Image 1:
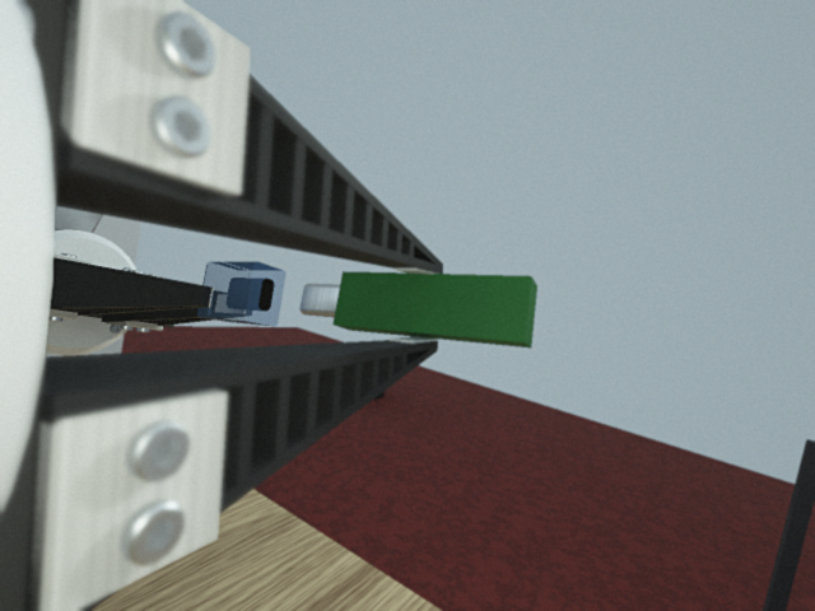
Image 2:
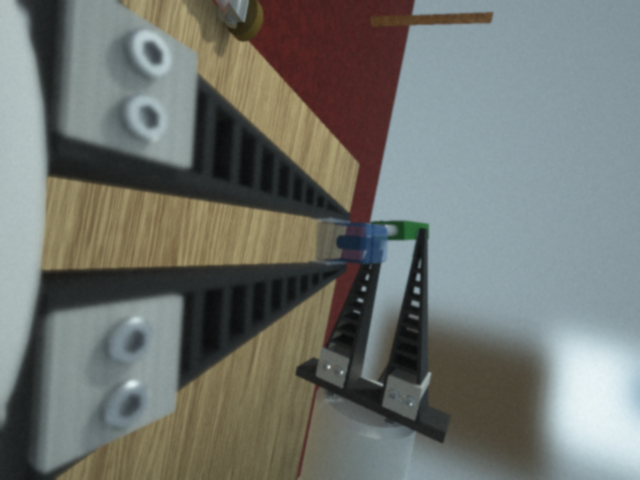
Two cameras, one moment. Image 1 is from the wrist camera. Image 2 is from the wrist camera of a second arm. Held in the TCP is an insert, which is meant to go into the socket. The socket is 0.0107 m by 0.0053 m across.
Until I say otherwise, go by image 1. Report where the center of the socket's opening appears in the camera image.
(266, 294)

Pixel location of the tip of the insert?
(306, 299)

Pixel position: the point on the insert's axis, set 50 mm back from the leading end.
(452, 308)

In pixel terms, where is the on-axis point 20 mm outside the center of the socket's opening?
(314, 296)

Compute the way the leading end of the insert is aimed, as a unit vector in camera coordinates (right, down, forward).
[-0.89, -0.06, 0.45]

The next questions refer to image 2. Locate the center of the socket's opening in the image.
(364, 243)

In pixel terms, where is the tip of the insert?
(375, 230)

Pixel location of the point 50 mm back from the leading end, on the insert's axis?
(406, 231)

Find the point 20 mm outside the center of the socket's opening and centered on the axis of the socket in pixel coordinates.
(381, 244)

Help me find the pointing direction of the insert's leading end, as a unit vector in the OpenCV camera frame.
[-0.49, 0.01, -0.87]

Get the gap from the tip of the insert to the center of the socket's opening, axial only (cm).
1.16 cm

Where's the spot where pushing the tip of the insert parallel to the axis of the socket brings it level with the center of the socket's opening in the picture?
(366, 228)

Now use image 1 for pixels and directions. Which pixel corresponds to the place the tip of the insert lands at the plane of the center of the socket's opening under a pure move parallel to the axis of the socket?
(280, 297)

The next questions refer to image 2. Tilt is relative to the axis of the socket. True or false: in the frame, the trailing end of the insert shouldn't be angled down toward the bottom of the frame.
False

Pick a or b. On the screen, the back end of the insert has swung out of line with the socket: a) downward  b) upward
b

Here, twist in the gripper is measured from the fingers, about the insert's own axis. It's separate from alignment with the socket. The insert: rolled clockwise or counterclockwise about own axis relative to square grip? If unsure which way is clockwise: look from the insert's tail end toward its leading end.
clockwise

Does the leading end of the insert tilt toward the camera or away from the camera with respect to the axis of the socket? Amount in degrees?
0°

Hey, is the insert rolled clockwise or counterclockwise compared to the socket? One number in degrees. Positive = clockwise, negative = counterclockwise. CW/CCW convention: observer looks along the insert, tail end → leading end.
3

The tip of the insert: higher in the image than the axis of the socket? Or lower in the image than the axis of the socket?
higher

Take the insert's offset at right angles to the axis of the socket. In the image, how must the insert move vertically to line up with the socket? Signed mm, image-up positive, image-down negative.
-6.0 mm

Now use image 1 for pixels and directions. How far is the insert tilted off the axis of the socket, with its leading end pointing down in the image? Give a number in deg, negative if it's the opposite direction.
-1

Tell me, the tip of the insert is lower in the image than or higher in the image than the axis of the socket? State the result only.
lower
